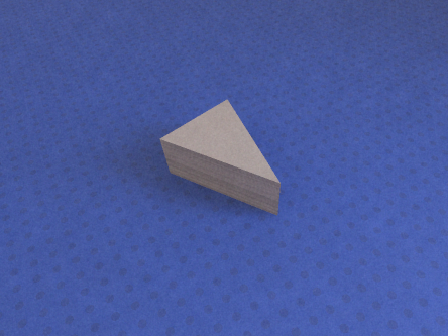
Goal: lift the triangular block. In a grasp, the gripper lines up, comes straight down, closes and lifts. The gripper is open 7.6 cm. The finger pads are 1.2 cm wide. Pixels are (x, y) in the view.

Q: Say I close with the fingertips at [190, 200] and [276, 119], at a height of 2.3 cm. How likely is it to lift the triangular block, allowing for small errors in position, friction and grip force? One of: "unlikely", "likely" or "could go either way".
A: likely
